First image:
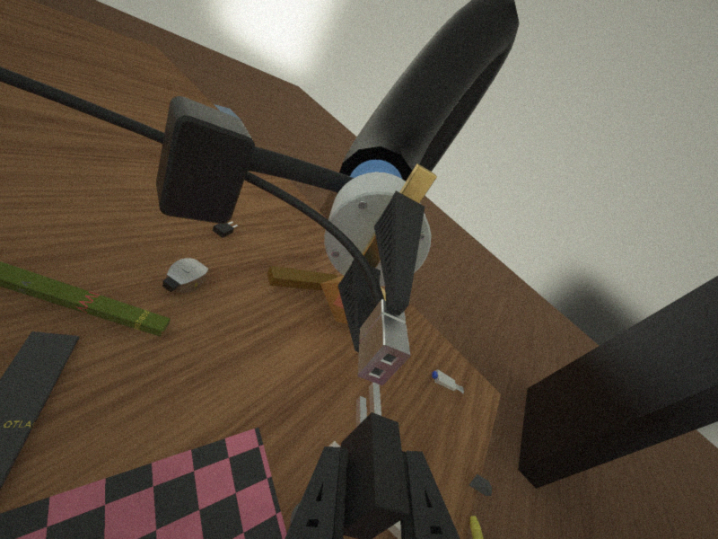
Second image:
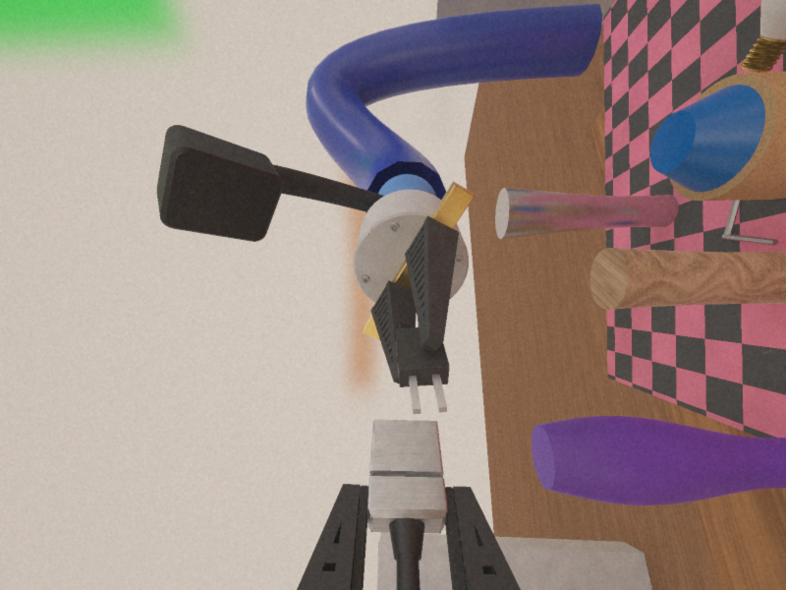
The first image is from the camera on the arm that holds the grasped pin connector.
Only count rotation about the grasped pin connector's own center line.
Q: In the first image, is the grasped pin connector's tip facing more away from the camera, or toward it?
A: away
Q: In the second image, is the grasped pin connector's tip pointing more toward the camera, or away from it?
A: toward
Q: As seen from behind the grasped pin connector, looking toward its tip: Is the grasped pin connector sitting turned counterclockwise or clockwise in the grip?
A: clockwise
